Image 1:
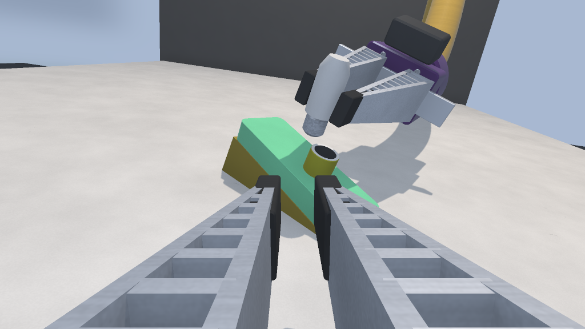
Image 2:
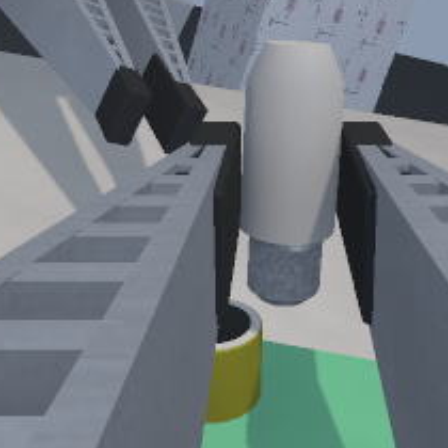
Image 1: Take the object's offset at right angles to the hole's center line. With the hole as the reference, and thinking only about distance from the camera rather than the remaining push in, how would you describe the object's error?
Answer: Further from the camera than the target
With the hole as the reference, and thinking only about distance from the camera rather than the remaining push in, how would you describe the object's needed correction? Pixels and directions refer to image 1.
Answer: Closer to the camera
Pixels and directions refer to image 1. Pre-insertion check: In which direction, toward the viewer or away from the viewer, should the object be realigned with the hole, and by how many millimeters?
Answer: Toward the viewer, 4.6 mm
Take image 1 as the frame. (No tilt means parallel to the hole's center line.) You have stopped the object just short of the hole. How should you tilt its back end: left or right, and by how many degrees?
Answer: Right, 2°
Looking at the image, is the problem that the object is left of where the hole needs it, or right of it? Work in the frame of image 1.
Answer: It's left of it.
